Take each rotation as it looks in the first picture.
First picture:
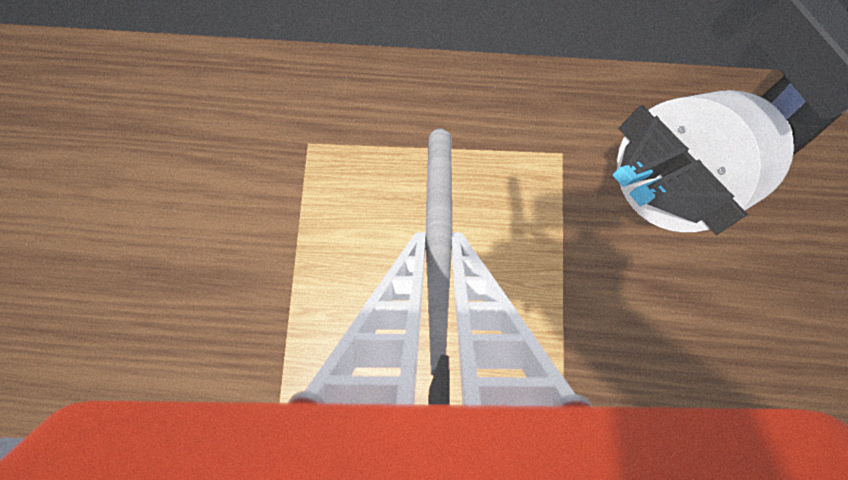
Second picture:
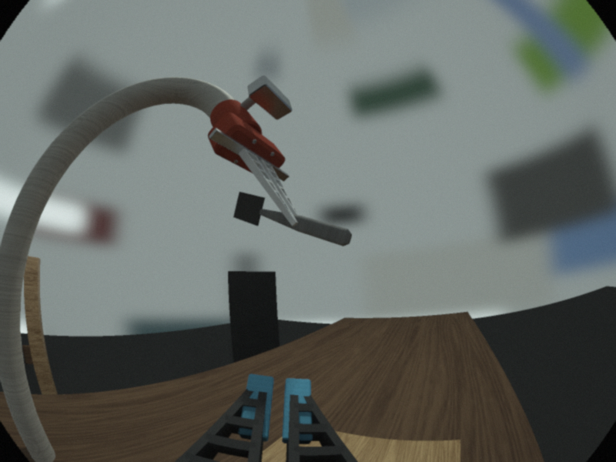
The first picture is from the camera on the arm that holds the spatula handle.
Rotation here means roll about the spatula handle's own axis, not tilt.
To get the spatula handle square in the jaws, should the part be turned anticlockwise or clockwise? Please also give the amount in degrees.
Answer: 7° anticlockwise
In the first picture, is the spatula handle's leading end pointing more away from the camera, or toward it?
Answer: Away
